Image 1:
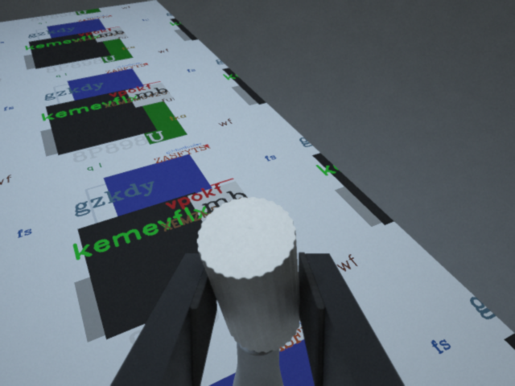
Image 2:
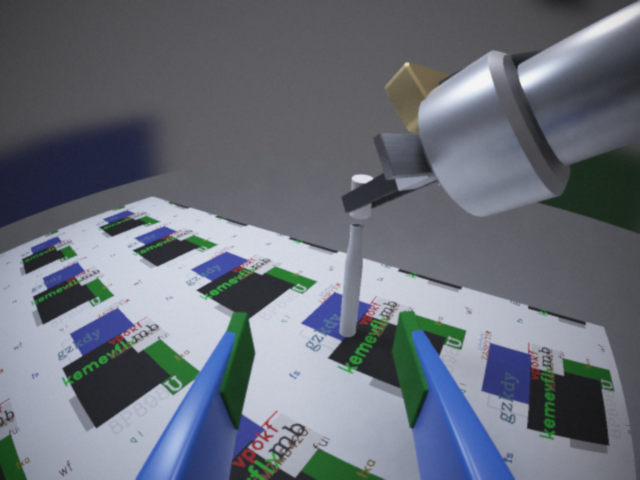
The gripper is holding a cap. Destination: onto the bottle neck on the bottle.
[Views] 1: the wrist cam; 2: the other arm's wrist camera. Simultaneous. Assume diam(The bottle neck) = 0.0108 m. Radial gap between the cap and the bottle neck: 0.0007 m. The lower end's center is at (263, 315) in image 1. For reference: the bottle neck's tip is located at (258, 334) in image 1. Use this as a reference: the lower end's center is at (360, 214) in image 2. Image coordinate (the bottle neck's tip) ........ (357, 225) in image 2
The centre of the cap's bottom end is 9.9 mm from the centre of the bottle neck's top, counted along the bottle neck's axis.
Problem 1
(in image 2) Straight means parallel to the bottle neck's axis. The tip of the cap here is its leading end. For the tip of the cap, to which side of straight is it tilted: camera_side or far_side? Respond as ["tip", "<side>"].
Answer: ["tip", "far_side"]

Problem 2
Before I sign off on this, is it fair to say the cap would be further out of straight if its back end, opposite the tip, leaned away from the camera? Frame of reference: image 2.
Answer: No

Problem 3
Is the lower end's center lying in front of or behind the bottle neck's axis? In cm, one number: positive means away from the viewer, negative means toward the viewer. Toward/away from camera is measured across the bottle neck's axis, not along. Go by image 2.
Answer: 0.0

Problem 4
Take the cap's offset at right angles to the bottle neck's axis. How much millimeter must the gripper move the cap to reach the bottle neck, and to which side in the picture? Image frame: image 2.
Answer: 2 mm to the left

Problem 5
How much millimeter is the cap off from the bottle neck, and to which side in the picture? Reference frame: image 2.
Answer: 2 mm to the right
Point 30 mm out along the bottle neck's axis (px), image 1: (258, 252)
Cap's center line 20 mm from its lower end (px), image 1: (253, 269)
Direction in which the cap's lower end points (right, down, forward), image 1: [0.11, 0.65, 0.75]
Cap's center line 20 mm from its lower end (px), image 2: (361, 192)
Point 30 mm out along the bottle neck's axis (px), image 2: (359, 190)
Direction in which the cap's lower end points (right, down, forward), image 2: [-0.01, 0.82, 0.57]
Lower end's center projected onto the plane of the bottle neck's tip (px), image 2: (359, 225)
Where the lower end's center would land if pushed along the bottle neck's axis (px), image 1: (263, 338)
